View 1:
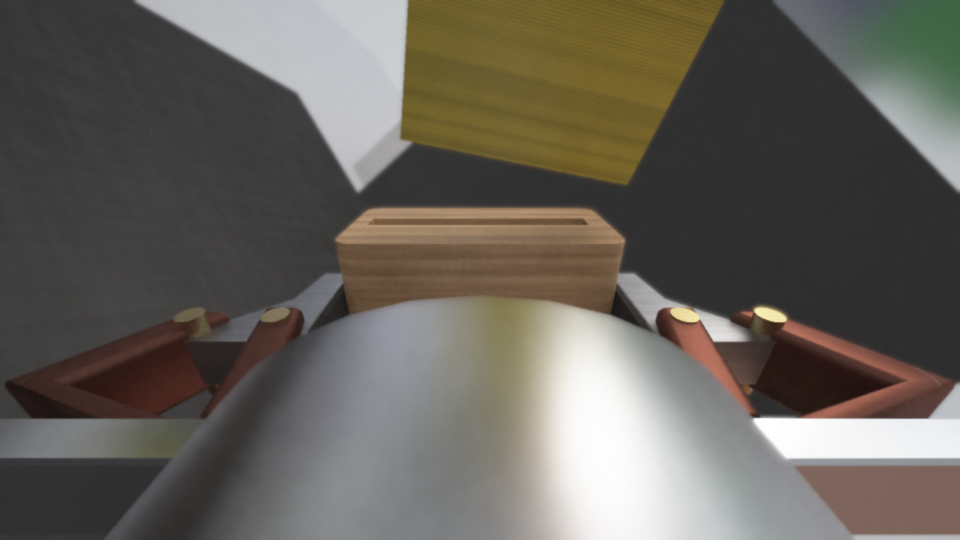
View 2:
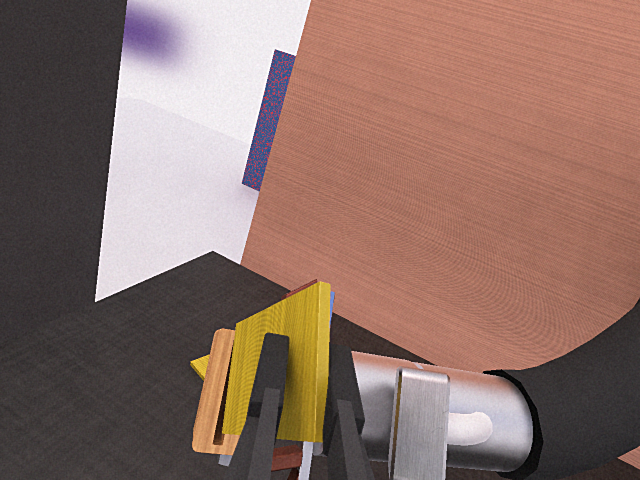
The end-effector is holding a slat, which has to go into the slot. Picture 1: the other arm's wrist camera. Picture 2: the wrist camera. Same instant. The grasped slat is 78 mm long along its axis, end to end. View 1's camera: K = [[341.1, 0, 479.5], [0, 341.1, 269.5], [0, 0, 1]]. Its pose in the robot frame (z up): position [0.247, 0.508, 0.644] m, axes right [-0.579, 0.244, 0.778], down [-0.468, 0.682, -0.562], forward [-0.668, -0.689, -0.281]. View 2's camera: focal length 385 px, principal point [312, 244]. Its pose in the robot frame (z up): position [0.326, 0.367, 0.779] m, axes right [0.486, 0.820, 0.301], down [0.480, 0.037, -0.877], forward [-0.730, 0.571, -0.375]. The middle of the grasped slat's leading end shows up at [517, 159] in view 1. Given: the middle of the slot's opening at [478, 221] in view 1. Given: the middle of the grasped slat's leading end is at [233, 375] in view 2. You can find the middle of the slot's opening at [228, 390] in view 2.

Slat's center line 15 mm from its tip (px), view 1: [539, 83]
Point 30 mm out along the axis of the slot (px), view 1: [477, 73]
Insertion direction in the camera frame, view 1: [0.00, 0.90, 0.43]
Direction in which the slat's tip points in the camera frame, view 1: [-0.20, 0.75, 0.63]
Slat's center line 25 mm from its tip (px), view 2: [255, 371]
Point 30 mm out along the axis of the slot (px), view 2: [232, 400]
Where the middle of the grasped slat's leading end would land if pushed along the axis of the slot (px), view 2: [231, 373]
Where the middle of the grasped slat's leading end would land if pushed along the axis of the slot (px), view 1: [515, 221]
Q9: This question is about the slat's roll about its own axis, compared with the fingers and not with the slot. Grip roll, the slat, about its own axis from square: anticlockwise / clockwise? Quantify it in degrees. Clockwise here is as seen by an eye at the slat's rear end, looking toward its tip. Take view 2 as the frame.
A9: 6° anticlockwise
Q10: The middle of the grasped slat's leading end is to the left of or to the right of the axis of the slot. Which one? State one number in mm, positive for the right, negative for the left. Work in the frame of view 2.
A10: 1
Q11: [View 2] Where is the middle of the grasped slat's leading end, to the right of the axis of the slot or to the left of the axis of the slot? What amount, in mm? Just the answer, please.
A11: 1 mm right
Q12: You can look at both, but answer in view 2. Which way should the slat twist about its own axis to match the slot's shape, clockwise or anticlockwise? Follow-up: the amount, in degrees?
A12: 2° clockwise
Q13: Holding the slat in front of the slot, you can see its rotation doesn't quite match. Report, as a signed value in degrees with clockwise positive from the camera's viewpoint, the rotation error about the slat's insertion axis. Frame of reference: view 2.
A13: -2 degrees
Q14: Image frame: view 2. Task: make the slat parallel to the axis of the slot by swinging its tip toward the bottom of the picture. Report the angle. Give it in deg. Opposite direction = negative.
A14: -9
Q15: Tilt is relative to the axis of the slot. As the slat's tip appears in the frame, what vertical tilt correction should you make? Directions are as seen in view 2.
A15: Tip tilted up
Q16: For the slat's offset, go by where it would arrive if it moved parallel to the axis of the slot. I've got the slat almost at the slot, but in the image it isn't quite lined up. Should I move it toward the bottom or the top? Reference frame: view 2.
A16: bottom
